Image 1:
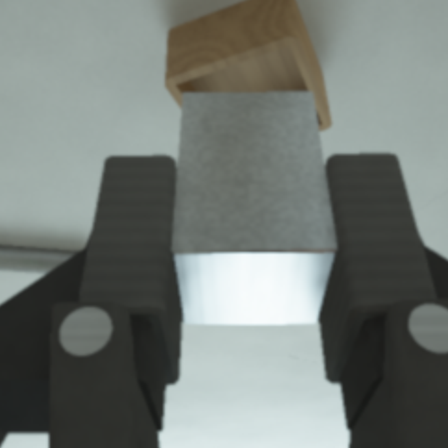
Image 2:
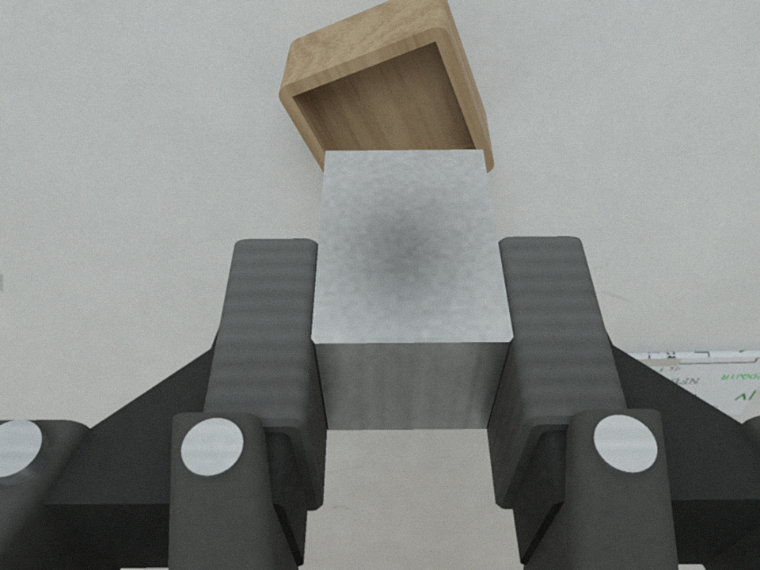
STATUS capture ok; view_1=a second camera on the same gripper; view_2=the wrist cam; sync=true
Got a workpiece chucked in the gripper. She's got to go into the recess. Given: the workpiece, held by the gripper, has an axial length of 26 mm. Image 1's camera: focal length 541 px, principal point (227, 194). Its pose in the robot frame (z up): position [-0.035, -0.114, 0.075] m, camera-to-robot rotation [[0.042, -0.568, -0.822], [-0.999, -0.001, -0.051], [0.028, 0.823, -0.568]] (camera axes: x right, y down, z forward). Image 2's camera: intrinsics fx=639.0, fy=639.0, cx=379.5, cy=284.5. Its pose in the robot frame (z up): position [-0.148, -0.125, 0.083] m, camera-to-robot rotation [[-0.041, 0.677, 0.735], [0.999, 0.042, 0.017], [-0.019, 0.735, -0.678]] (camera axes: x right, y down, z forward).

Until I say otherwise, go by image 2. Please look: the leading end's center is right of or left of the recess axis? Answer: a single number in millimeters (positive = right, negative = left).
1.5
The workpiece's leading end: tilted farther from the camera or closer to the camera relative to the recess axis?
Closer
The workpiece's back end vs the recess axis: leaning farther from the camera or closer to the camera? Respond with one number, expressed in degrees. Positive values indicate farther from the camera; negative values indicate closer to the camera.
4
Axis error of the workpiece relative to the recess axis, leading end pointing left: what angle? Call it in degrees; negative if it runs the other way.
1
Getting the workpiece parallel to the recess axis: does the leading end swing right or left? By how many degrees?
Right, 1°
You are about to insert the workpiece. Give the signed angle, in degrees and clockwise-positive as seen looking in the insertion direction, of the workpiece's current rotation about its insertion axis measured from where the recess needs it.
+22°
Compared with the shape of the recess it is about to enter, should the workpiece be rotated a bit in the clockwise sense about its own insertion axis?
No
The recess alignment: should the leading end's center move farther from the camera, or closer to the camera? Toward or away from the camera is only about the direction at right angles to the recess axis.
Closer
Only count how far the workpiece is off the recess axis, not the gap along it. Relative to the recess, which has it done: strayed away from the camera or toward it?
away
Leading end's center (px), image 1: (246, 136)
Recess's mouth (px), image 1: (252, 105)
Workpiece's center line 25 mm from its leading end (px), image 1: (252, 286)
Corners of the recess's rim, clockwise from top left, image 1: (175, 84), (289, 45), (322, 124), (222, 153)
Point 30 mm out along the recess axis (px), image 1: (264, 269)
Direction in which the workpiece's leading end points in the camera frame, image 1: [0.00, -0.78, 0.62]
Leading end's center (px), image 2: (402, 205)
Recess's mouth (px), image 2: (390, 132)
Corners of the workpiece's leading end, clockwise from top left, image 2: (325, 149), (482, 147), (467, 252), (335, 253)
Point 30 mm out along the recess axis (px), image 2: (388, 308)
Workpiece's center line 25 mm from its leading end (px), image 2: (409, 383)
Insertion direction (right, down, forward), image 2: [0.02, -0.74, 0.68]
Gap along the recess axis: 10.0 mm
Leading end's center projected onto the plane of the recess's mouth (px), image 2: (402, 156)
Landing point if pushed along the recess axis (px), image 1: (243, 88)
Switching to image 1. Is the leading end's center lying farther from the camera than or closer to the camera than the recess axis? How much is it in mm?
Closer, 3.9 mm
